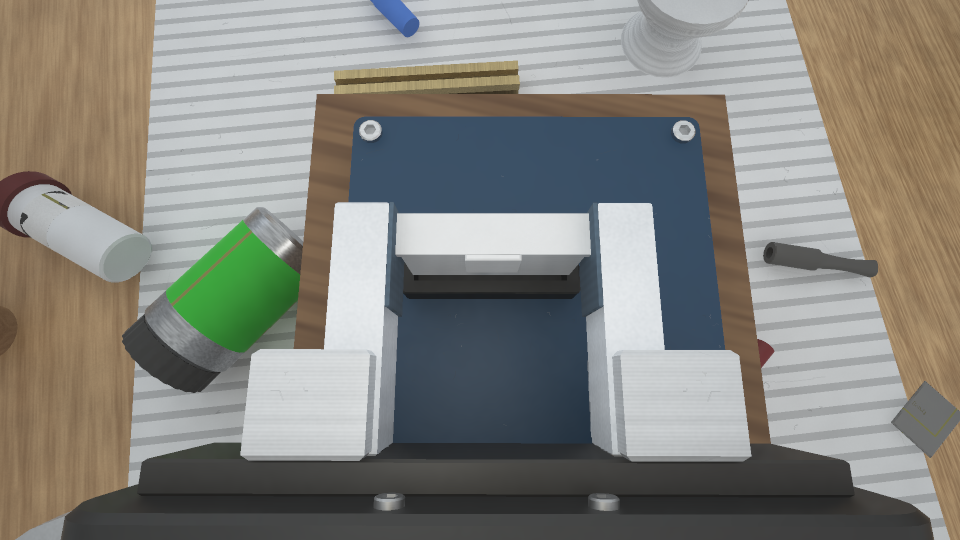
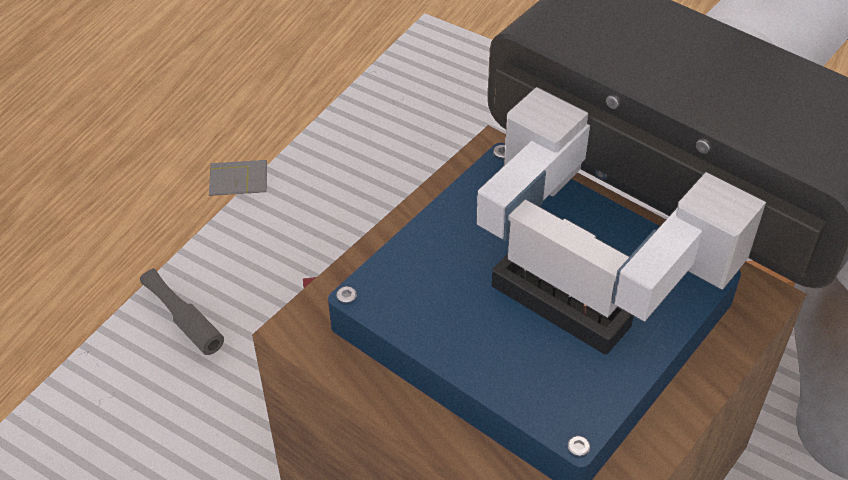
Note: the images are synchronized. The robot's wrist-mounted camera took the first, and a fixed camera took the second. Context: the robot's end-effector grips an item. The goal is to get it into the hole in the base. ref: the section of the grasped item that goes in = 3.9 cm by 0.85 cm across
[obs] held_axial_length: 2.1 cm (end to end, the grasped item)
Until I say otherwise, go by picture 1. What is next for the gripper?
It's lined up and straight, so guide it straight in.
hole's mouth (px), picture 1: (490, 263)
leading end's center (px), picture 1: (490, 258)
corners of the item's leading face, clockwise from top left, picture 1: (414, 242), (567, 242), (568, 275), (413, 275)
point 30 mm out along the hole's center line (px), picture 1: (493, 226)
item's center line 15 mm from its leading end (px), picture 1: (492, 242)
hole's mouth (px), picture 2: (562, 288)
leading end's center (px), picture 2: (563, 280)
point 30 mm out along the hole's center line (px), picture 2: (571, 227)
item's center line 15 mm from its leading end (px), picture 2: (568, 249)
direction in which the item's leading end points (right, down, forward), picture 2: [0.01, 0.66, 0.75]
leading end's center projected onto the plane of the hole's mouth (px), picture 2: (562, 288)
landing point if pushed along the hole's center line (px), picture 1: (490, 263)
